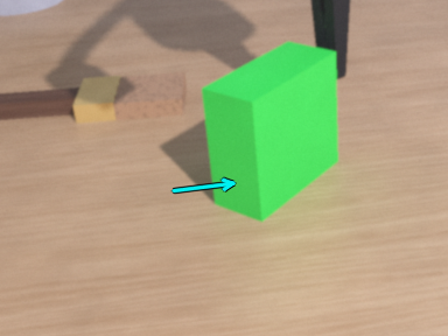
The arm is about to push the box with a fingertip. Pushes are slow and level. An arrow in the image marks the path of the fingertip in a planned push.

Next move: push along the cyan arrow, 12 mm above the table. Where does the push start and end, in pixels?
From (173, 190) to (233, 183)

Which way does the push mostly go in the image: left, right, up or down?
right

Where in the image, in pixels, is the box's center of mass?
(275, 127)

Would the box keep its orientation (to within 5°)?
No.
